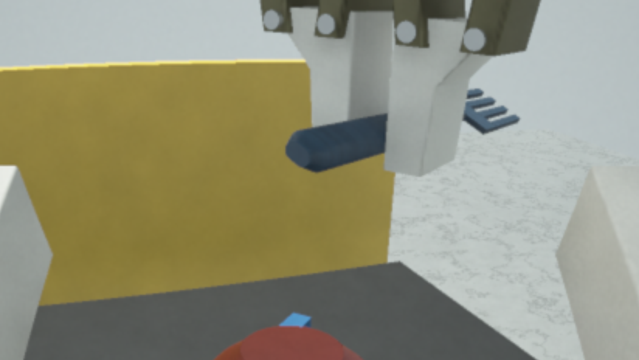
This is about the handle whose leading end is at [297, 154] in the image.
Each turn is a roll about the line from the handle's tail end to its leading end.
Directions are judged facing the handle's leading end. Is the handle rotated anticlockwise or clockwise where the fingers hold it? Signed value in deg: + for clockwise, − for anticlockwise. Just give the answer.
26
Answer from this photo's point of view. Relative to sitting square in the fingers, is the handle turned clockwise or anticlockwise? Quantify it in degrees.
26° clockwise
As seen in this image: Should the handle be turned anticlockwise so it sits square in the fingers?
yes
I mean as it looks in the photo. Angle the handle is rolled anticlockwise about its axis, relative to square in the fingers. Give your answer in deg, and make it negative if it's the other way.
-26
